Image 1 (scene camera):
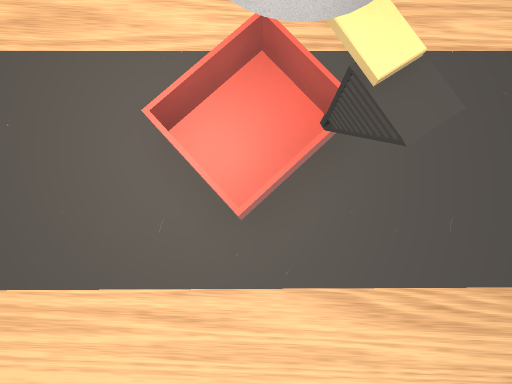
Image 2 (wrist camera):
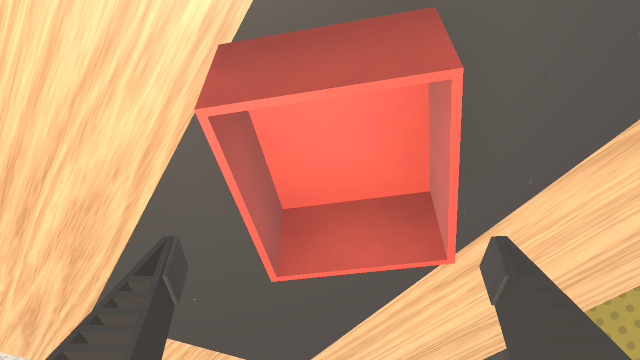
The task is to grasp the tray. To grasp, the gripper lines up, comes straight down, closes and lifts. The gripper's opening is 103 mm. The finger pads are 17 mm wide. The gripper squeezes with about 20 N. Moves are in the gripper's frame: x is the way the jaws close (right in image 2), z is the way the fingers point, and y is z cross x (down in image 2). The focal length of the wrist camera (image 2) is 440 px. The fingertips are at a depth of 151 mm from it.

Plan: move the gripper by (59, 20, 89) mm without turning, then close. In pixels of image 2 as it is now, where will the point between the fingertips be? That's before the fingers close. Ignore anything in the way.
(443, 138)

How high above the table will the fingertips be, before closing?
17 mm

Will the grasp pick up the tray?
Yes

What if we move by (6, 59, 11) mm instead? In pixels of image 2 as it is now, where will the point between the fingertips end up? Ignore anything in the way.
(344, 312)

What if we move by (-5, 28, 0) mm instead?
(320, 296)

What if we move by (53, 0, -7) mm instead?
(493, 269)

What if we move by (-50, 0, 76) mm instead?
(225, 121)

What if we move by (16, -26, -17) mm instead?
(392, 242)

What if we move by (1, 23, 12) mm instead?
(334, 263)

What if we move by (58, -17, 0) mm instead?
(519, 217)

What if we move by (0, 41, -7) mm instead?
(332, 329)
